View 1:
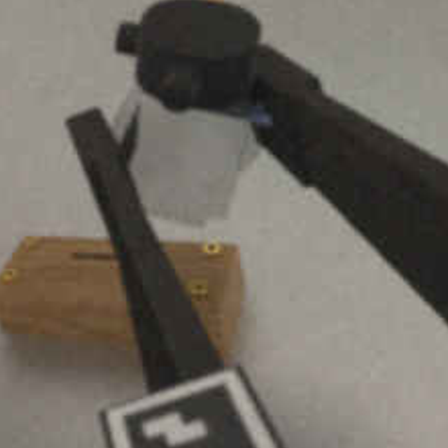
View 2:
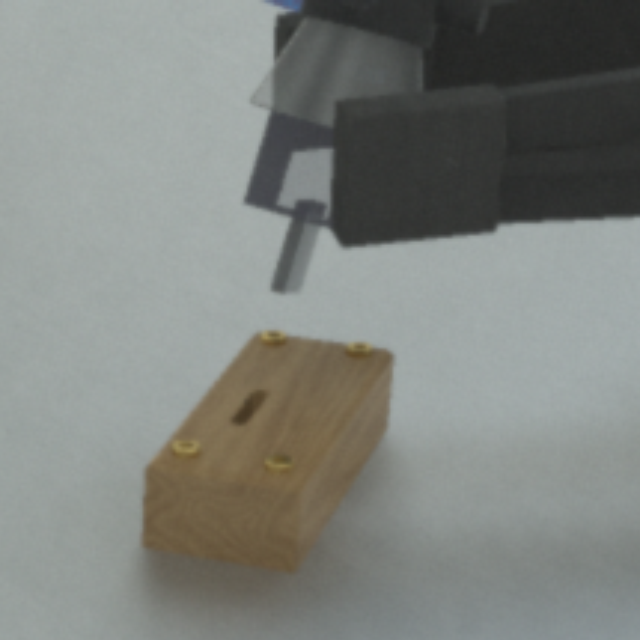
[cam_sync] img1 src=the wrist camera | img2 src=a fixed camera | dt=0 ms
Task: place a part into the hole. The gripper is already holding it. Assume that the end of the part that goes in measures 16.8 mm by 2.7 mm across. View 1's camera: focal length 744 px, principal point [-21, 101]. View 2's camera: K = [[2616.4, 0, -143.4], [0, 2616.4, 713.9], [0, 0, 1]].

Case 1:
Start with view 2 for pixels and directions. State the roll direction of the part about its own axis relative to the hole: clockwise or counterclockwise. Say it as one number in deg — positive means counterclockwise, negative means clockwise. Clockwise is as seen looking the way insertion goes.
-1
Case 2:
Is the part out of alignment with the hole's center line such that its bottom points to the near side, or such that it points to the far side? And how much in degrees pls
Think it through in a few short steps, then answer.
If it were straight, the part would be seen about 70° from end-on
It's seen about 85° from end-on
Its upper end leans 85 - 70 = 15° to the far side, so its bottom points to the near side
Final answer: 15° to the near side
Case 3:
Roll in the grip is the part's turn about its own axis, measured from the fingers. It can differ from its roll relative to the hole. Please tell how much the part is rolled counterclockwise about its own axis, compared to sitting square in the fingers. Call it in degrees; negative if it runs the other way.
-34
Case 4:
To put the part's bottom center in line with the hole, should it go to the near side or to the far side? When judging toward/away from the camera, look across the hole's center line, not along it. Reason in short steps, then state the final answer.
View 2: bottom at [285, 291], hole at [249, 406]
View 1: bottom at [174, 218], hole at [98, 256]
Let g be the gap along the axis, d the offset away from view 2's camera, and s the offset to the right in view 2
s ≈ 4.9 mm
In view 2 it looks 21.1 mm out along the axis: 0.92 g + 0.39 d = 21.1
In view 1 it looks 21.9 mm across the axis (right is positive): 0.97 d - 0.23 s = 21.9
Solving: g = 12.9 mm, d = 23.7 mm
Final answer: Near side
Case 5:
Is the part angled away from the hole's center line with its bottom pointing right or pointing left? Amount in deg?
13° left
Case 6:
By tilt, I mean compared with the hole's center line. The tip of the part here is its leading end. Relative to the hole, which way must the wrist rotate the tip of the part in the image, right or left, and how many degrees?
Right, 13 degrees
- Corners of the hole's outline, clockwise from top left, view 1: [73, 251], [127, 254], [124, 261], [70, 258]
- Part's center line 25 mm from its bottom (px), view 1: [183, 149]
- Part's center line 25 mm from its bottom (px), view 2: [326, 155]
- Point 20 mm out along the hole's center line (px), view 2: [256, 299]
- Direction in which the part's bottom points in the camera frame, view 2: [-0.25, 0.93, 0.28]
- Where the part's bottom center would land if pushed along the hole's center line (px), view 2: [280, 357]
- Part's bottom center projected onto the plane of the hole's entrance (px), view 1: [183, 258]
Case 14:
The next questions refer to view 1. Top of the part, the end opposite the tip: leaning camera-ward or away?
Camera-ward
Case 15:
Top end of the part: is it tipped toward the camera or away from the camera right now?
toward
